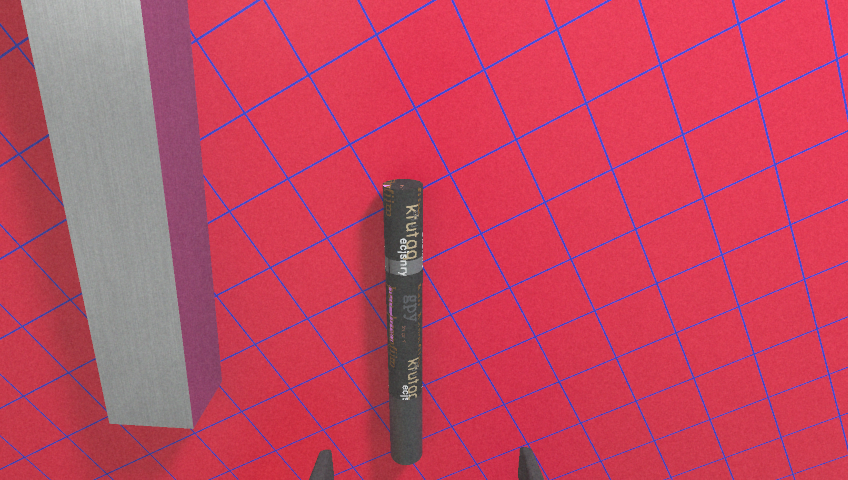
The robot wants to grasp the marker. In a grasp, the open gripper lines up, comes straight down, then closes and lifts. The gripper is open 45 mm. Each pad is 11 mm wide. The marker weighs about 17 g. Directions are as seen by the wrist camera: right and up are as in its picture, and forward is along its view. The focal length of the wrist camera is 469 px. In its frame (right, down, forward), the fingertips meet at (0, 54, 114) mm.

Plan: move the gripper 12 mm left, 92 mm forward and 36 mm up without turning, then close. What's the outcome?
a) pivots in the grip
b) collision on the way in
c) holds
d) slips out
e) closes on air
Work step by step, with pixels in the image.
Open fingertips: (346, 281) and (448, 280)
Their height above the table: 5 mm
Way in: clear.
The fingers overlap it by 12 mm from their tips.
Width at the pads: 15 mm
Once gripped, the pads press on it head-on.
Weight: about 17 g
Center of mass: (404, 335), 26 mm horizontally from the middle of where it's gripped
The pads can hold that.
Answer: c
